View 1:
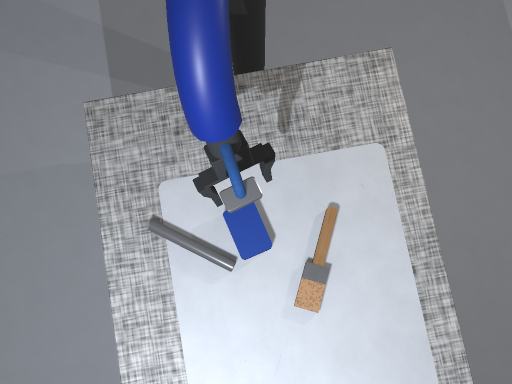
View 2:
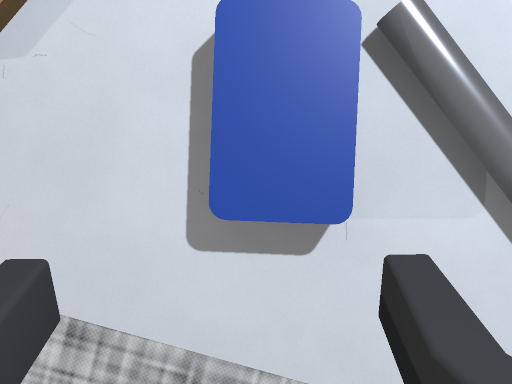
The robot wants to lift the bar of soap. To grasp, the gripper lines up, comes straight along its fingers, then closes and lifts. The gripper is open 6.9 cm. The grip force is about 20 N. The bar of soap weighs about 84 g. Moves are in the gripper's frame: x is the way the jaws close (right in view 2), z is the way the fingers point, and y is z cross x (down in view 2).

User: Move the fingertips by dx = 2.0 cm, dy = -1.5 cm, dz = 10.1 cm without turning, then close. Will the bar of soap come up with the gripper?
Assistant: Yes.
